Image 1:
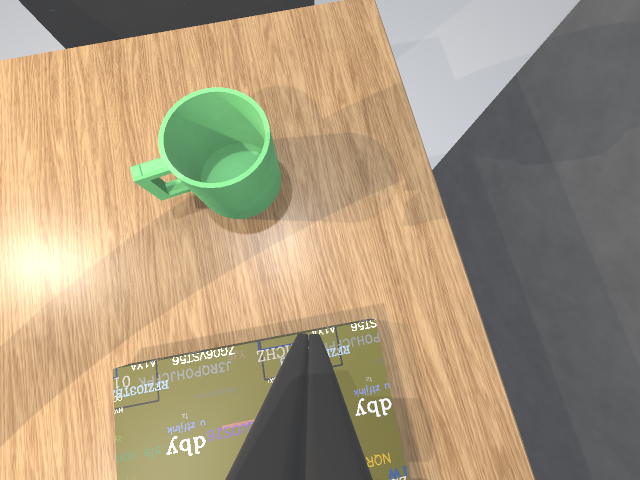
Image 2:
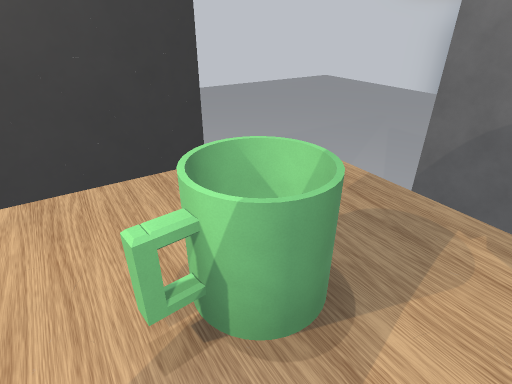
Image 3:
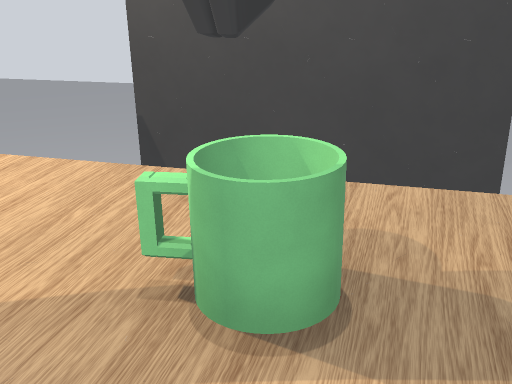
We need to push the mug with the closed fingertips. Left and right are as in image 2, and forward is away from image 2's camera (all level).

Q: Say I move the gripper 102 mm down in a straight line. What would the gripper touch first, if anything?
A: Nothing
